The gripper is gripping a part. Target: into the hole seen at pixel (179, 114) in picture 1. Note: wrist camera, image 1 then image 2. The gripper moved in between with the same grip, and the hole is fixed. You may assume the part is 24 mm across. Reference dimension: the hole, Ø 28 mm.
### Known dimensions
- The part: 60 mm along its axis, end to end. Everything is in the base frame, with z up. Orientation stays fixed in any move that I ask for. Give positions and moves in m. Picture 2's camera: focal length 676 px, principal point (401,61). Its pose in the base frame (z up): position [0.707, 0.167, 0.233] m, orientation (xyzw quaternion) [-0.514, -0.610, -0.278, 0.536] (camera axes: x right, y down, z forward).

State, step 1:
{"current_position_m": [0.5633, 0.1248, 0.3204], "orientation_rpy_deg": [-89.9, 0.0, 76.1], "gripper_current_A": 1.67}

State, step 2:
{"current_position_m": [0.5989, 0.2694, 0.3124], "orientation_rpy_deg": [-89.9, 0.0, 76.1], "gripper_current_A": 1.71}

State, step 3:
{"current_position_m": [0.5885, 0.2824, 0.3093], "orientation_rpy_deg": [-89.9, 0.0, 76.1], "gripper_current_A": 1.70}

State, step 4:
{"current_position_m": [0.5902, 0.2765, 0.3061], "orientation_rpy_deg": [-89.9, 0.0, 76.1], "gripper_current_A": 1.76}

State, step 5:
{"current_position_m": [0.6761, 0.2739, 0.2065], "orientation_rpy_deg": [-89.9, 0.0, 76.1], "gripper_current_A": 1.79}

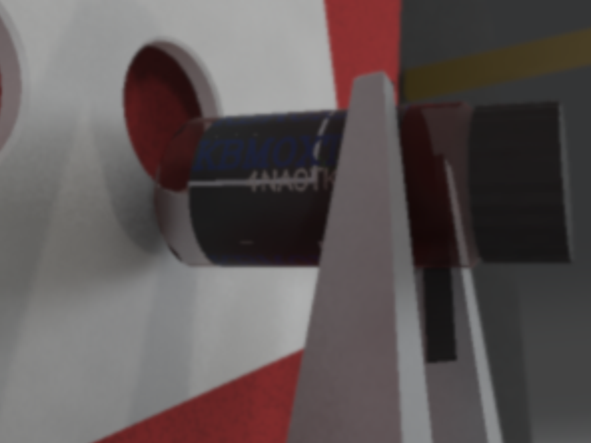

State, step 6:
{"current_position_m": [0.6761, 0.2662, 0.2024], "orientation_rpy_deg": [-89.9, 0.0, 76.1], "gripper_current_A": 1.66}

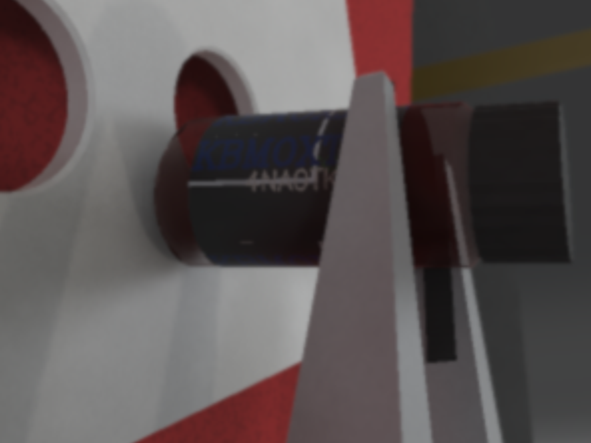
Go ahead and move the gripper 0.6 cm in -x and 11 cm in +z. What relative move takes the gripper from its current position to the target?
[-0.0060, 0.0000, 0.1100]
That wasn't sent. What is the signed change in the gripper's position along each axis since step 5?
[0.0000, -0.0077, -0.0041]
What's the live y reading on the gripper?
0.2662 m
